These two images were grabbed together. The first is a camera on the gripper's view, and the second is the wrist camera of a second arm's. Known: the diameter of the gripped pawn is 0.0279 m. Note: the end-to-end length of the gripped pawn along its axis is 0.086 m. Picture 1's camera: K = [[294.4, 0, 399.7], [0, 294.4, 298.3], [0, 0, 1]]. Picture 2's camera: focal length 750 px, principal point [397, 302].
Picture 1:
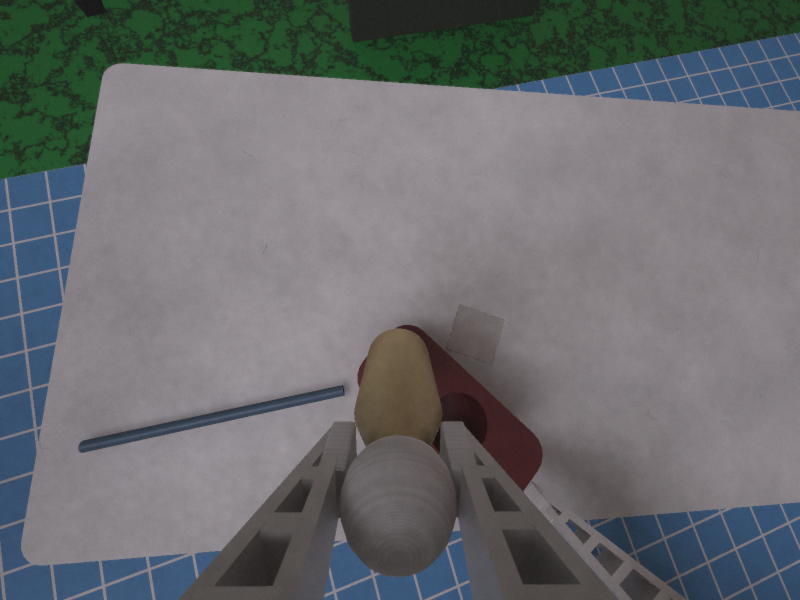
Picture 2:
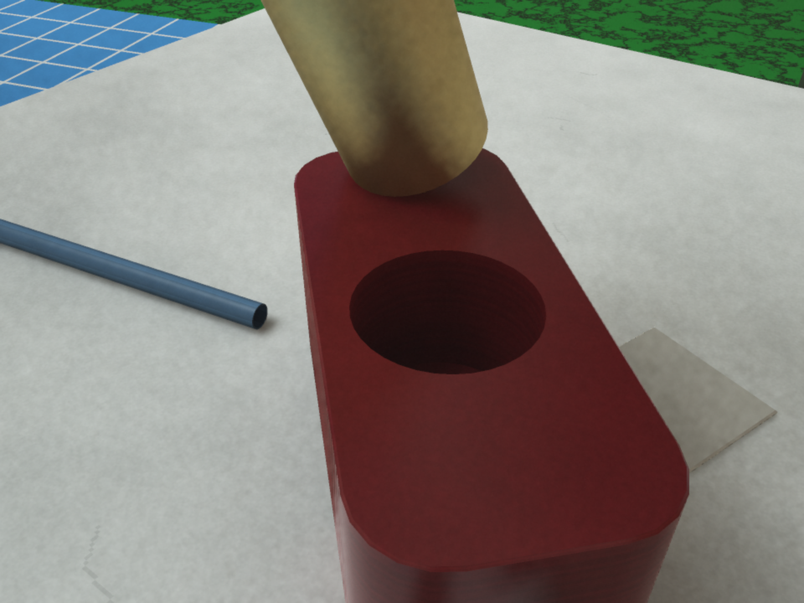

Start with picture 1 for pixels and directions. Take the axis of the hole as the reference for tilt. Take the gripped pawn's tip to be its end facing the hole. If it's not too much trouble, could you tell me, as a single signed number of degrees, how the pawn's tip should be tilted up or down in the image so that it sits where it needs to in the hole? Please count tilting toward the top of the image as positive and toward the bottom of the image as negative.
-23°
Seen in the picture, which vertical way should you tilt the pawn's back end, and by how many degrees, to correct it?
Up, 23°
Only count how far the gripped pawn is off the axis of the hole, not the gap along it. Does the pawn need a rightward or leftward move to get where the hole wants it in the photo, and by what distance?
Rightward, 28.6 mm
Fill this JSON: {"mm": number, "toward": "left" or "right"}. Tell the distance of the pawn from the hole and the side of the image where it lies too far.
{"mm": 28.6, "toward": "left"}
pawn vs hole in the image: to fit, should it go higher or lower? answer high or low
low
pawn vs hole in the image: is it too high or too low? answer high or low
high
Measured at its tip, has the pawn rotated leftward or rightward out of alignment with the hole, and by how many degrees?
Rightward, 5°
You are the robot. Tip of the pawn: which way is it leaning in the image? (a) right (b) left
a
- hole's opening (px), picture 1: [457, 424]
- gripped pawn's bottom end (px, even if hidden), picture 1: [398, 356]
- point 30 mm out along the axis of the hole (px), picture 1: [481, 444]
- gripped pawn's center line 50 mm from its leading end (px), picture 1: [398, 427]
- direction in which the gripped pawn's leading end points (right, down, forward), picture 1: [-0.01, -0.22, 0.97]
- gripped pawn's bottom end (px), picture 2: [416, 142]
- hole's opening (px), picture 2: [447, 305]
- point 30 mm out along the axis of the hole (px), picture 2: [456, 118]
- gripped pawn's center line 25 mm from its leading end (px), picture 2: [372, 31]
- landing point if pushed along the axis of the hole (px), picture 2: [415, 168]
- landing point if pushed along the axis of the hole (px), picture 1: [397, 356]
